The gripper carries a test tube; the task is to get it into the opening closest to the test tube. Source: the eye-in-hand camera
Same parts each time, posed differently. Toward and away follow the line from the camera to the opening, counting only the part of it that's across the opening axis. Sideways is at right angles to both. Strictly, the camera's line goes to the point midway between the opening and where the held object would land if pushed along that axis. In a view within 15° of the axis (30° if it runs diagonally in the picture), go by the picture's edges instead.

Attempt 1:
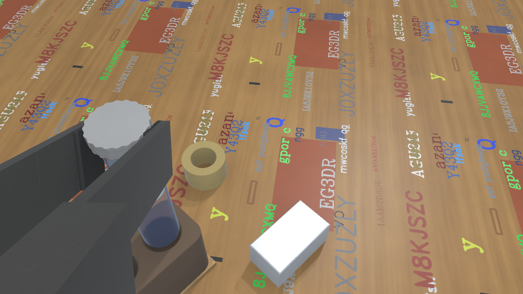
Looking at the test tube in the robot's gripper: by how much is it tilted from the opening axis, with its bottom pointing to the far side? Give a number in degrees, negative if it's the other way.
0

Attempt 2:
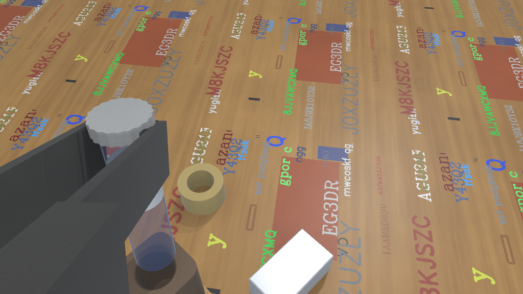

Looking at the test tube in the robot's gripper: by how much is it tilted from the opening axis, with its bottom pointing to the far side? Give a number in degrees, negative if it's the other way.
-11
